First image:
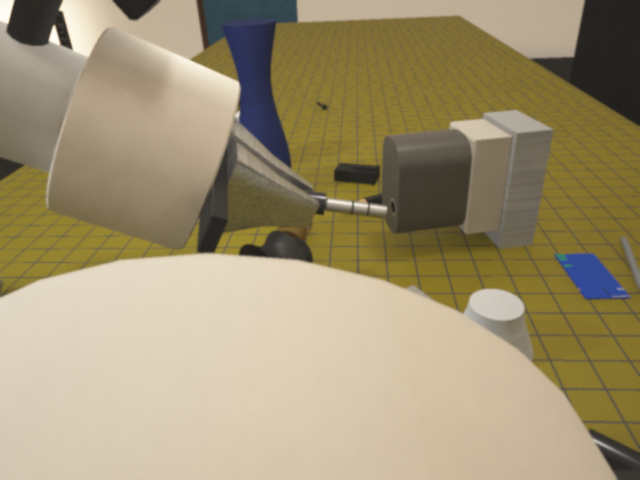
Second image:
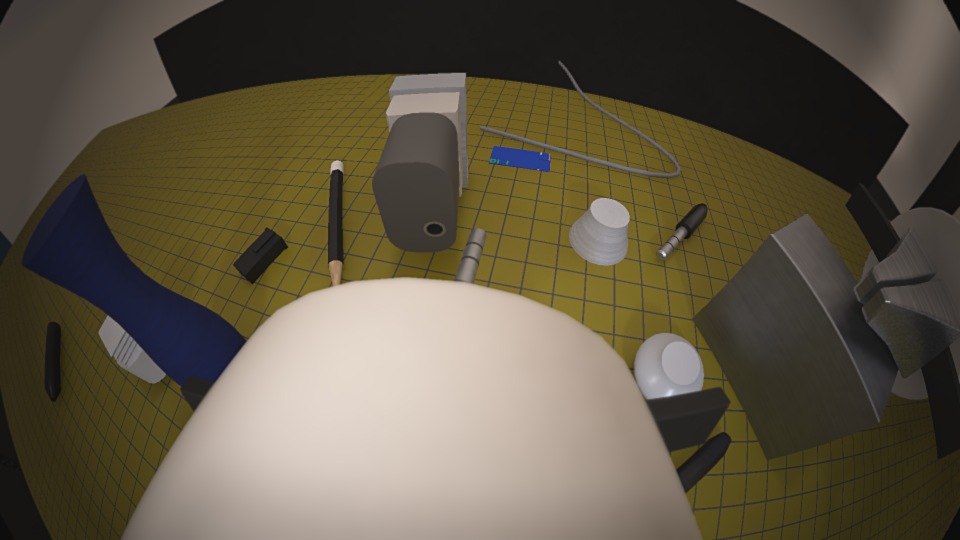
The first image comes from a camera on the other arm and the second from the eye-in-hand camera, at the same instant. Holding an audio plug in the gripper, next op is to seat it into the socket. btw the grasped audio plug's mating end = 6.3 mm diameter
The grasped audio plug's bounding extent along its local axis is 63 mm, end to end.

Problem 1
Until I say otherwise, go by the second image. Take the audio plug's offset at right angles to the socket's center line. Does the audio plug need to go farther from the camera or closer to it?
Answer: Farther from the camera, by 8.4 mm.
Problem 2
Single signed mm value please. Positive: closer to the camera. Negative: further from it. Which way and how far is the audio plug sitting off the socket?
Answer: 8.4
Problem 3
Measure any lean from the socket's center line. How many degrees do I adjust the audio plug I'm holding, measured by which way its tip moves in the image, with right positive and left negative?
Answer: -11.8°
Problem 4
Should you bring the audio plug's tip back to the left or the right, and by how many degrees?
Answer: The left, 11.8°
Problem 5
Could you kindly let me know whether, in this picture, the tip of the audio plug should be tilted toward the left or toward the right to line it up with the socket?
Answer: The tip should be tilted toward the left.
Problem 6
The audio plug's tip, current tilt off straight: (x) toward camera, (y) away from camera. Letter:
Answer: y
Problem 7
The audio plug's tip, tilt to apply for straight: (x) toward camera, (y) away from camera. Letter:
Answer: x
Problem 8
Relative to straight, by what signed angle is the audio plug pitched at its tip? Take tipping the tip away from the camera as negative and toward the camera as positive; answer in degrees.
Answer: -9.2°
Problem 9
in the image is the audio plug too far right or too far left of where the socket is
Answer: too far right
